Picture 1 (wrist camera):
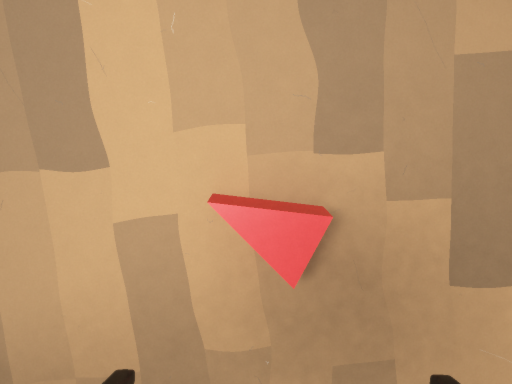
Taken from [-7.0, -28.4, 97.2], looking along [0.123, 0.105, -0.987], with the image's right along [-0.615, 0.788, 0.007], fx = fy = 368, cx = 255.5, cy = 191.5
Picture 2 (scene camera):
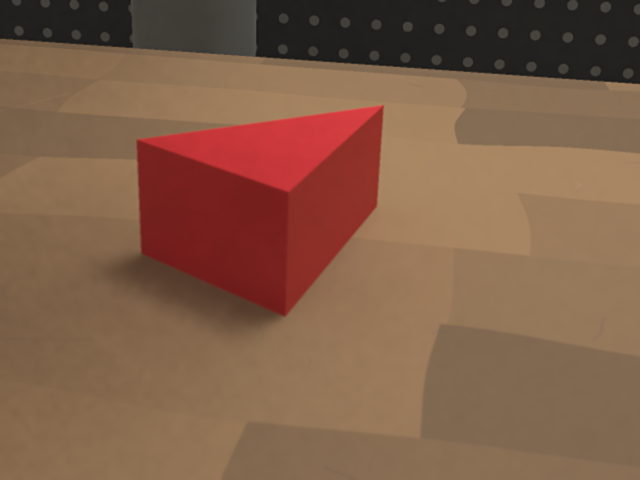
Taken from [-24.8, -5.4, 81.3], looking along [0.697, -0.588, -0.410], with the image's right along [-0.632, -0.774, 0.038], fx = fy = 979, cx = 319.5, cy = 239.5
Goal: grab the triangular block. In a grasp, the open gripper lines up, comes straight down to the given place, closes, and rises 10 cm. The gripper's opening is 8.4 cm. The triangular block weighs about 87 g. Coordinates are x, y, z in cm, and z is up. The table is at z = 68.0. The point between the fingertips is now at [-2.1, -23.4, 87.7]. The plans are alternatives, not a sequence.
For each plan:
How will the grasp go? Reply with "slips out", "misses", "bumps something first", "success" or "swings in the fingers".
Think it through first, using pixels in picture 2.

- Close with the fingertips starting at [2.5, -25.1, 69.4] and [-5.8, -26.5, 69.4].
Open fingertips: [254, 156] and [445, 222]
Their height above the table: 1.4 cm
Way in: clear.
The fingers overlap it by 2.4 cm from their tips.
Width at the pads: 1.8 cm
Once gripped, the pads press on it about 20° from head-on.
Weight: about 87 g
Center of mass: [273, 199], 3.4 cm horizontally from the middle of where it's gripped
The pads can hold that.
Answer: success

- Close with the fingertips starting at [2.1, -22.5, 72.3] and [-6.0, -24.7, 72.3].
Open fingertips: [198, 89] and [415, 144]
Their height above the table: 4.3 cm
Way in: clear.
Between the pads: nothing. They close 0.6 cm short of it.
Answer: misses

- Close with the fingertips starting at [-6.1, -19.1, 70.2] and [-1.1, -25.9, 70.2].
Open fingertips: [259, 259] and [334, 158]
Their height above the table: 2.2 cm
Way in: a finger hits the triangular block at [342, 111].
Answer: bumps something first
